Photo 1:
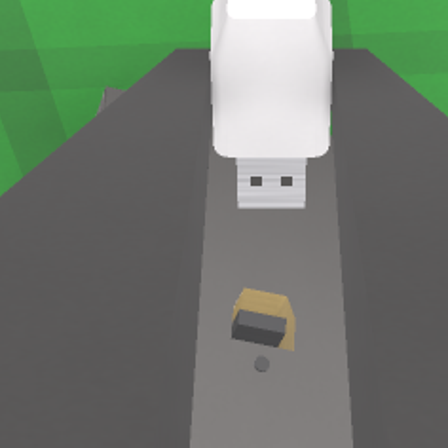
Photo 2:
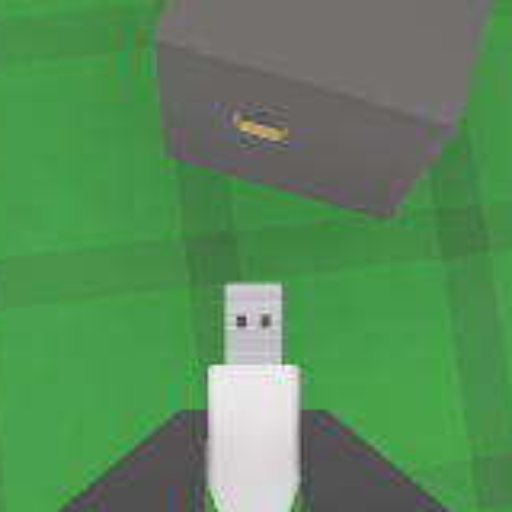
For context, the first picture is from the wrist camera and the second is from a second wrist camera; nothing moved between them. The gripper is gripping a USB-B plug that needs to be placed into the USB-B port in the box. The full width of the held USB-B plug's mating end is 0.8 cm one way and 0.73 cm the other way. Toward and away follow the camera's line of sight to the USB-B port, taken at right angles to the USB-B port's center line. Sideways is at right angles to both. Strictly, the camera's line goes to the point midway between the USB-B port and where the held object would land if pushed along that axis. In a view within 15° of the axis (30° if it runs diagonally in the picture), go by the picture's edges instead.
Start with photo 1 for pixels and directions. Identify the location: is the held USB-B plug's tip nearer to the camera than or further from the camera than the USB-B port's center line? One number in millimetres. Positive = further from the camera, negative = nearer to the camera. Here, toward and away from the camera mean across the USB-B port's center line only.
1.9
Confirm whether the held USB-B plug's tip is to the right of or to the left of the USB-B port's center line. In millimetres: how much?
6.8 mm left
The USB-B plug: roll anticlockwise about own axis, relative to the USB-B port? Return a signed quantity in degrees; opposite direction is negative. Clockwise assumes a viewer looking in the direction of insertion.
3
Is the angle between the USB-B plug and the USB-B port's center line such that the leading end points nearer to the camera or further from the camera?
further
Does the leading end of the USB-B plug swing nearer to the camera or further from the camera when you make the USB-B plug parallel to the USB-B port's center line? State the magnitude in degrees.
6° nearer
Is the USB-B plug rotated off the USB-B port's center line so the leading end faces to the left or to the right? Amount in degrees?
15° right
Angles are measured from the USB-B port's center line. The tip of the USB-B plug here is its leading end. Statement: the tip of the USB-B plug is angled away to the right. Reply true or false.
true
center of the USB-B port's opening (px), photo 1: (264, 318)
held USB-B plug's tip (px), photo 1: (271, 183)
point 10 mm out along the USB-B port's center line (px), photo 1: (285, 277)
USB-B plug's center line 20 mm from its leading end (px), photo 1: (271, 78)
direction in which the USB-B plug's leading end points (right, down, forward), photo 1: [0.00, 0.74, 0.68]
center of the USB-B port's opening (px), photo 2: (259, 128)
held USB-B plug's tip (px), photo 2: (253, 287)
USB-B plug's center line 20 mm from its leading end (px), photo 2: (253, 423)
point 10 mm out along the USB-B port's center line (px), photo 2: (240, 190)
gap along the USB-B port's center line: 22.6 mm
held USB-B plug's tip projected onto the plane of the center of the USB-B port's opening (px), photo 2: (294, 146)
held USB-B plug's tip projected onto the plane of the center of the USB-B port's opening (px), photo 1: (223, 281)
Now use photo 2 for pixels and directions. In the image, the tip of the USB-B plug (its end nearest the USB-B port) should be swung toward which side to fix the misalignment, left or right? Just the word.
right
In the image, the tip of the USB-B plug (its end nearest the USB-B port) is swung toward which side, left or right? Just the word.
left
